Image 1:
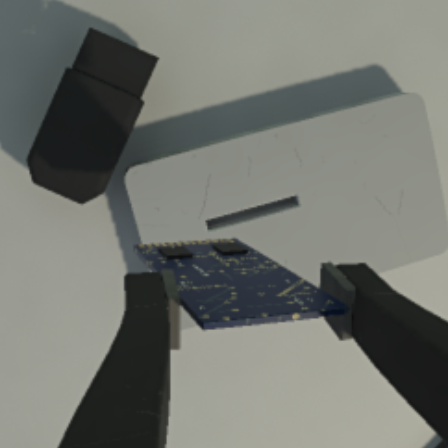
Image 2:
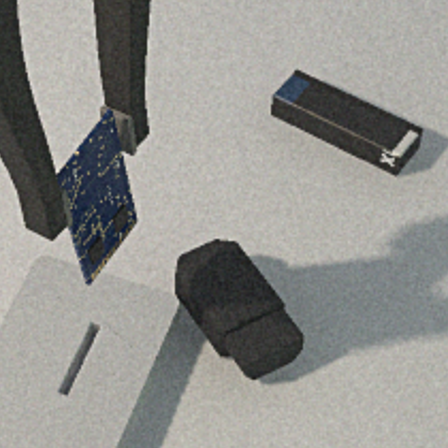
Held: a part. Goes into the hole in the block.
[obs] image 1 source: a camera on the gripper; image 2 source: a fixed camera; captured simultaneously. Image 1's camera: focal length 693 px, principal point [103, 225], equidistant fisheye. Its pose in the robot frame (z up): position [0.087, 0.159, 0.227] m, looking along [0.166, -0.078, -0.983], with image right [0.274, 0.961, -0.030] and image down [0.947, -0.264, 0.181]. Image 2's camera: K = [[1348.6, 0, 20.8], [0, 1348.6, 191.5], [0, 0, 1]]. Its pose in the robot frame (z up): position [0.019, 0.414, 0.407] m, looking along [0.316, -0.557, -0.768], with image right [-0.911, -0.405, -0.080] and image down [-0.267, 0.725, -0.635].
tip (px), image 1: [185, 244]
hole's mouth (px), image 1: [252, 212]
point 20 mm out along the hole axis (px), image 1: [265, 224]
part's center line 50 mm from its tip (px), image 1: [248, 294]
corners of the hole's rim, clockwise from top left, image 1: [205, 220], [296, 195], [299, 205], [208, 230]
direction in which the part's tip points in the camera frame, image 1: [-0.14, -0.18, 0.97]
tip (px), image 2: [112, 252]
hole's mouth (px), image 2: [80, 357]
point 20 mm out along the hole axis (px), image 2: [77, 325]
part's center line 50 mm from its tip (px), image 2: [91, 174]
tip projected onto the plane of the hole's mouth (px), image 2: [114, 306]
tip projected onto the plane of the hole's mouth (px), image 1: [176, 223]

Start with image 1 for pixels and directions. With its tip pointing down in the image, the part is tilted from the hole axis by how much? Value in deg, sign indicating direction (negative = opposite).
0

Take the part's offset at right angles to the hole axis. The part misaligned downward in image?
Yes

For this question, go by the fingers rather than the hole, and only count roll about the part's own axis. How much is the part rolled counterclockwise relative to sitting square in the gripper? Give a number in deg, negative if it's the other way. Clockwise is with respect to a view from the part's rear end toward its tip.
0

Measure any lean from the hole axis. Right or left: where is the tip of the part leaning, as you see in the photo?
left

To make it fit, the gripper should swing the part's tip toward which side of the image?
Right

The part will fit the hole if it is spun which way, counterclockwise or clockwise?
counterclockwise

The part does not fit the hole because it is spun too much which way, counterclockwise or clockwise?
clockwise

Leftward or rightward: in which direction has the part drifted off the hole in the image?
Leftward

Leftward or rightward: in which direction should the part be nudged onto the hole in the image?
Rightward
